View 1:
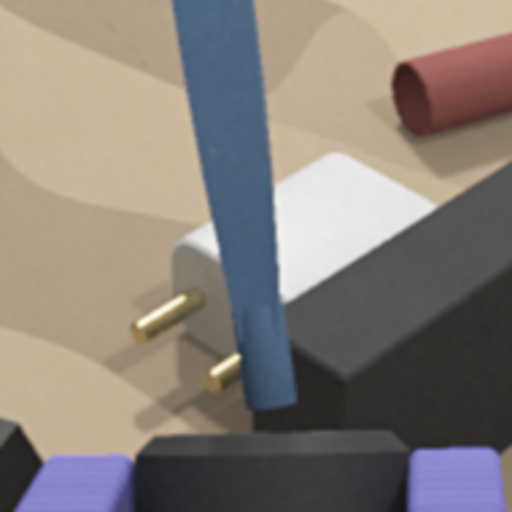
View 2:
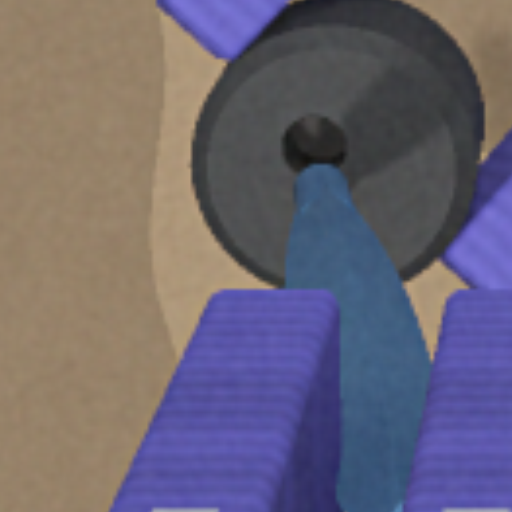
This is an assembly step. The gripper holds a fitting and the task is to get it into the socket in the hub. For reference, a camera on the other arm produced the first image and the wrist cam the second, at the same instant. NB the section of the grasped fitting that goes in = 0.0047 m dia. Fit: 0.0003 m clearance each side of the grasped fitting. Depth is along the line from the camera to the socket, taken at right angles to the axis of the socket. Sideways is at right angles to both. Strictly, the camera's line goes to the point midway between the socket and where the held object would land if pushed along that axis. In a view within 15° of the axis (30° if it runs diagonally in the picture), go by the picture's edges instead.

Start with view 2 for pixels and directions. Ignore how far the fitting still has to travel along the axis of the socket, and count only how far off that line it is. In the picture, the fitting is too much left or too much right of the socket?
Too much right

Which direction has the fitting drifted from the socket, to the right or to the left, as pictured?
It has drifted to the right.

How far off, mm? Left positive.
-1.8 mm

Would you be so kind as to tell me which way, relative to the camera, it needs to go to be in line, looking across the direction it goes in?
Toward the camera

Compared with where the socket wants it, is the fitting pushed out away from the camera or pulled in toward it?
Pushed out

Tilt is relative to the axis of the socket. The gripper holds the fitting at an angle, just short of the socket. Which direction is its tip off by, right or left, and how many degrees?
Left, 9 degrees

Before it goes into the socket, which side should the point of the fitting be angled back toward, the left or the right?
It should be angled back toward the right.

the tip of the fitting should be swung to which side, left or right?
right
